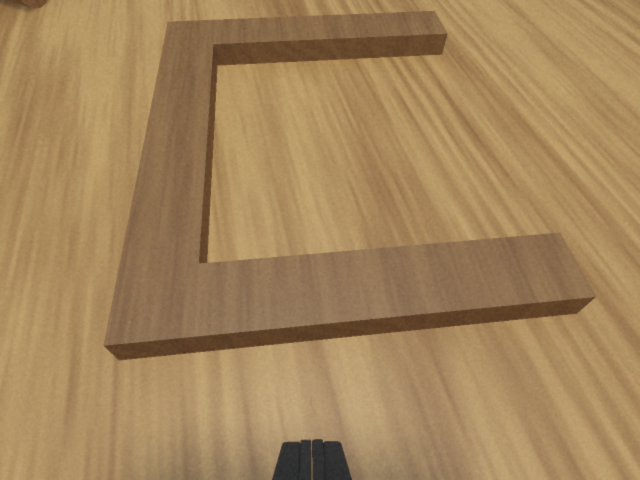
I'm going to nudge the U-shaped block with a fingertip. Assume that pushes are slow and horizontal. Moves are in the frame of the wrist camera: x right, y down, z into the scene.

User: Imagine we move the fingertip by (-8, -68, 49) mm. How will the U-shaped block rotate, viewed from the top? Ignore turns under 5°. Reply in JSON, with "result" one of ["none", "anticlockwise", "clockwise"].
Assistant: {"result": "none"}

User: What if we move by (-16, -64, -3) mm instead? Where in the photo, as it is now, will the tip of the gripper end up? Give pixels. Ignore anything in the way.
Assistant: (239, 164)

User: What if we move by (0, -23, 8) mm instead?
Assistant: (312, 343)
